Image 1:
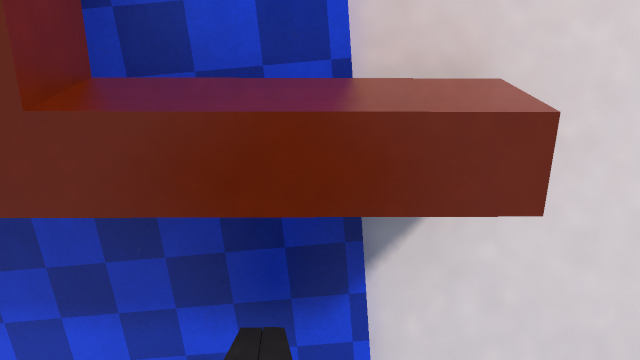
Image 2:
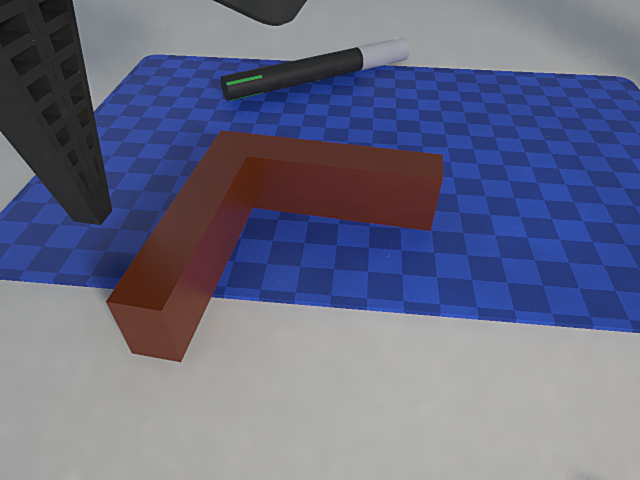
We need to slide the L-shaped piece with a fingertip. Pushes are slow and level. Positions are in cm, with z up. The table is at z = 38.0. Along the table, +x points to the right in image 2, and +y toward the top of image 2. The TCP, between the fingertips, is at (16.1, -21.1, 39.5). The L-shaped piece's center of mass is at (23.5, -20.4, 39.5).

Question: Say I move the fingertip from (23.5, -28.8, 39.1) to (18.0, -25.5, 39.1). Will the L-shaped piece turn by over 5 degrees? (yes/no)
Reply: yes
